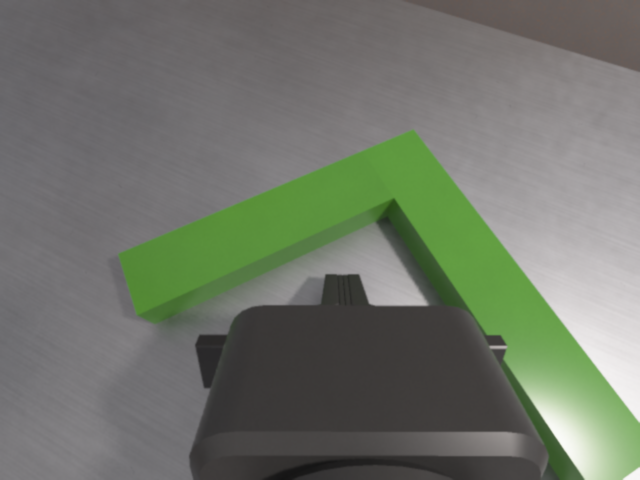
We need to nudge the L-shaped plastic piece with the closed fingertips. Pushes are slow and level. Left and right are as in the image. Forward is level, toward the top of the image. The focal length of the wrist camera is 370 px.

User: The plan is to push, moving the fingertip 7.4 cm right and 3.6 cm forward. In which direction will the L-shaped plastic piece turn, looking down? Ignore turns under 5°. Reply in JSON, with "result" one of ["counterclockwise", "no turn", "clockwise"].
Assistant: {"result": "no turn"}

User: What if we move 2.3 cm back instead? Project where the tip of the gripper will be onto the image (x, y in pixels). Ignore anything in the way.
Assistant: (343, 336)

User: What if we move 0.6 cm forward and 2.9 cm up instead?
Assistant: (346, 244)
